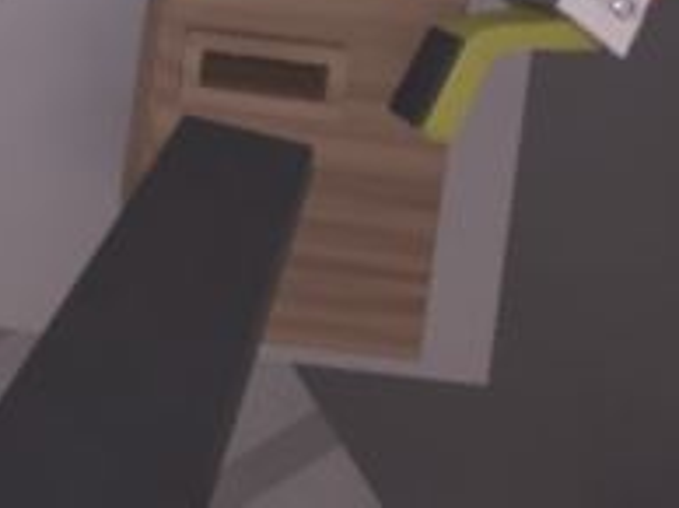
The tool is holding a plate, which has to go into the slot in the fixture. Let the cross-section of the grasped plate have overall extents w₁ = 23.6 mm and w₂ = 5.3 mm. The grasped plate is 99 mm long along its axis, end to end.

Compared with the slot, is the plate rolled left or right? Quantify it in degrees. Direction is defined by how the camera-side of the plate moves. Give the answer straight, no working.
Left, 6 degrees

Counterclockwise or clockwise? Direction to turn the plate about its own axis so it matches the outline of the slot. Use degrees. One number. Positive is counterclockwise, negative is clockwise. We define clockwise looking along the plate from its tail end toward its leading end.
-6

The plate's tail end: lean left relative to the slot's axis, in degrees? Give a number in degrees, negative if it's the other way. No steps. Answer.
22

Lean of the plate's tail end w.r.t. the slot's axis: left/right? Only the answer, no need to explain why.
Left

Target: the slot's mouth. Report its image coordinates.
x=264, y=77

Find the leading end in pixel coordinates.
x=247, y=143

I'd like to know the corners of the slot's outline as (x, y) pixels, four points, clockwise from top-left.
x=203, y=50, x=329, y=66, x=324, y=104, x=198, y=88

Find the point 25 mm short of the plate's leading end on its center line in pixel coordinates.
x=203, y=235

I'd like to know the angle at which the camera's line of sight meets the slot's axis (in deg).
27 degrees

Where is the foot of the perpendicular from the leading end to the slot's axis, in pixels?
x=283, y=133

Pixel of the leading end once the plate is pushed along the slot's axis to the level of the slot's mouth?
x=232, y=86
